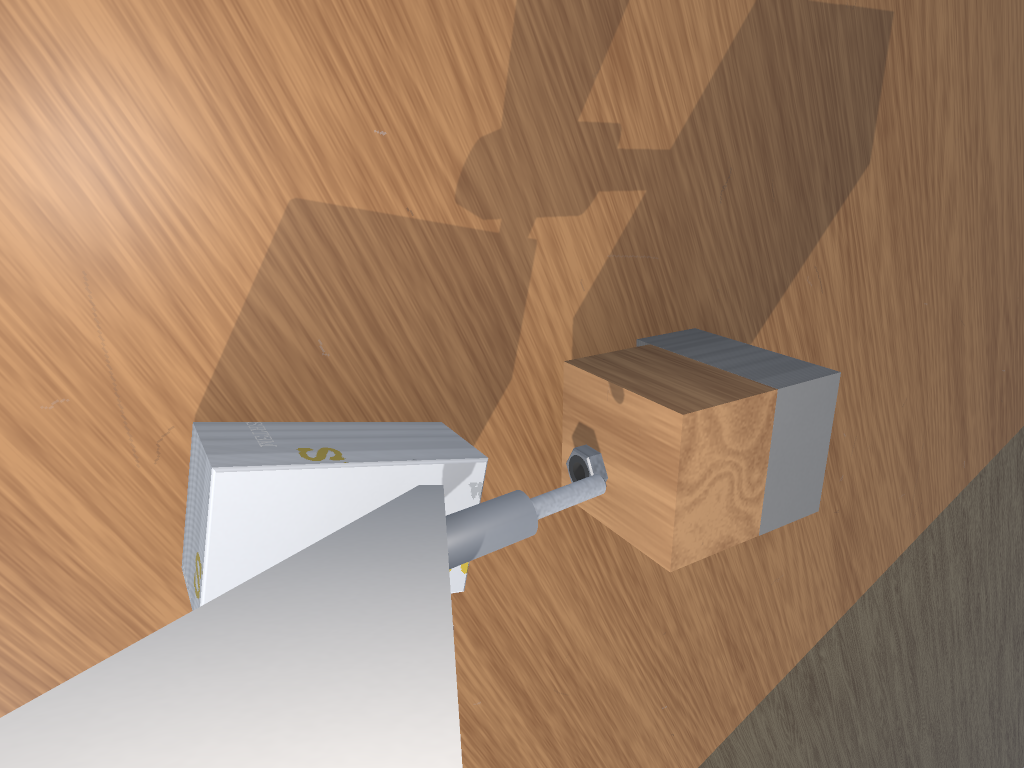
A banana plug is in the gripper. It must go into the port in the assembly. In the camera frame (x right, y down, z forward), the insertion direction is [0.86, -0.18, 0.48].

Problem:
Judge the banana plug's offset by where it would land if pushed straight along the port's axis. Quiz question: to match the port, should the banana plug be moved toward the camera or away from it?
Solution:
Away from it

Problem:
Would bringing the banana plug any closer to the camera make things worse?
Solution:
Yes

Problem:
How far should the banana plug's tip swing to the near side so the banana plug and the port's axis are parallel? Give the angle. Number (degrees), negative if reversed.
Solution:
+1

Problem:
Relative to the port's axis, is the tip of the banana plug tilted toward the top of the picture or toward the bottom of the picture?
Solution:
Up

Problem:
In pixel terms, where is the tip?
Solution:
(601, 483)

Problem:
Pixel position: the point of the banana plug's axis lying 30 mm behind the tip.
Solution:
(466, 535)

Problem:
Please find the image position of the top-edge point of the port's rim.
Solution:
(575, 462)

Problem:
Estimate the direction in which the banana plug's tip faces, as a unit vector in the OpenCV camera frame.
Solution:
[0.84, -0.23, 0.50]

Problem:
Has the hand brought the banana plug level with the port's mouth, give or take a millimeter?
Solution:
No

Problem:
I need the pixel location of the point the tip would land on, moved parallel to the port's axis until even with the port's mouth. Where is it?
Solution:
(626, 475)

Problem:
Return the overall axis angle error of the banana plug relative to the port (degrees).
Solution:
3°
